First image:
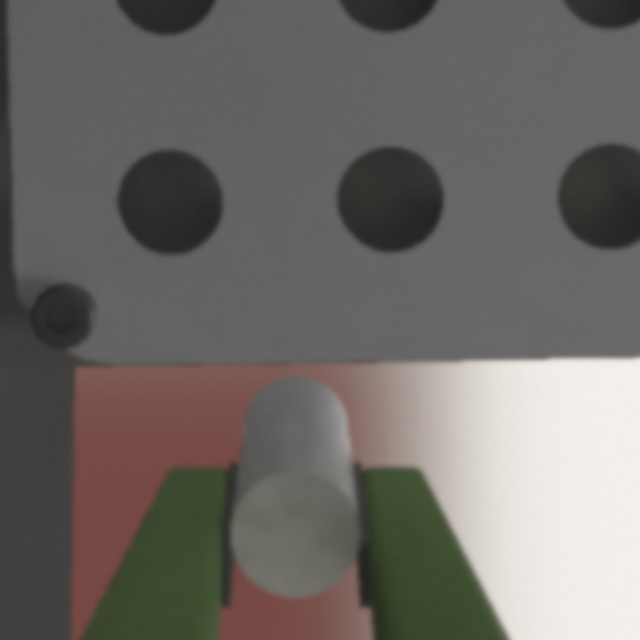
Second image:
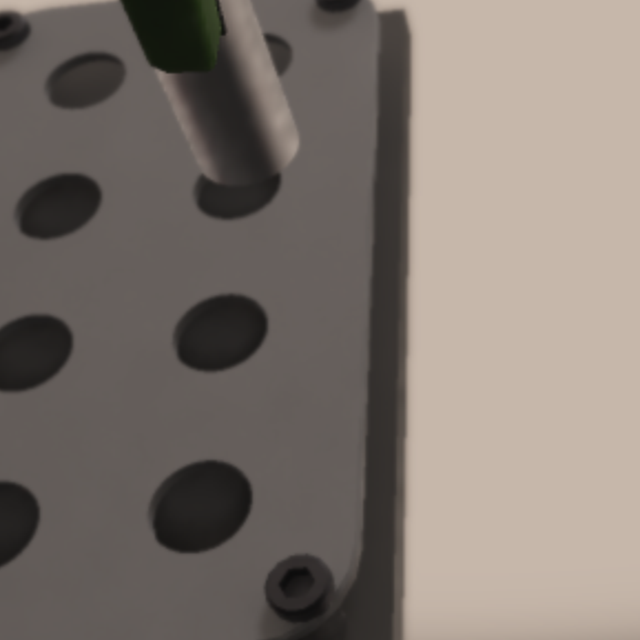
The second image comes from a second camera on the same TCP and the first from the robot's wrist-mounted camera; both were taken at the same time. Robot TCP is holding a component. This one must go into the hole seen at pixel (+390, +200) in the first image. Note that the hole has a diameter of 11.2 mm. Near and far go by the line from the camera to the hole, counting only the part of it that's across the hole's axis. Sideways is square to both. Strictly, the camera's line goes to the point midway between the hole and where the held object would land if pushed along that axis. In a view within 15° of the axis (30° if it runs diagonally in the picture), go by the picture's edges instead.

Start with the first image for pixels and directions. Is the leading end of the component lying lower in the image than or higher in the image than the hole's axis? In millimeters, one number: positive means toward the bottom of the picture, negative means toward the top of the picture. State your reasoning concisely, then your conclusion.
Tip at [295, 427], hole at [390, 200]
Gap along the axis ≈ 36.9 mm
Pushed straight in, it lands at [295, 346]
Its miss has a component of 146.3 px toward the bottom of the picture
Scale that way ≈ 9.53 px/mm
Offset = 146.3 / 9.53 = 15.4 mm
Final answer: 15.4

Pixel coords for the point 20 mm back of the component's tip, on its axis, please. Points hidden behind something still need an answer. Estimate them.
[295, 487]

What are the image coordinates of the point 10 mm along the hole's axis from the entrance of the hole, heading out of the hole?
[395, 211]

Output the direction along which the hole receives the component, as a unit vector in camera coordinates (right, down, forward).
[0.00, -0.08, 1.00]

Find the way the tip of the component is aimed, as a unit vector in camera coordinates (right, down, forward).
[0.00, -0.08, 1.00]

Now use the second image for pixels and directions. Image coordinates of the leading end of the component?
[248, 147]

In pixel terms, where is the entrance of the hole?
[220, 332]

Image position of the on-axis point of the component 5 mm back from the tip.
[230, 104]

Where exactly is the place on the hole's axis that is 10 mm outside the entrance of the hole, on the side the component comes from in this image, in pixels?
[191, 276]

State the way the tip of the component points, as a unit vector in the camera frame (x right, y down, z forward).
[0.09, 0.55, 0.83]

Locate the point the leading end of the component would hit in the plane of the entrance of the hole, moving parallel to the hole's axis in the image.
[347, 390]
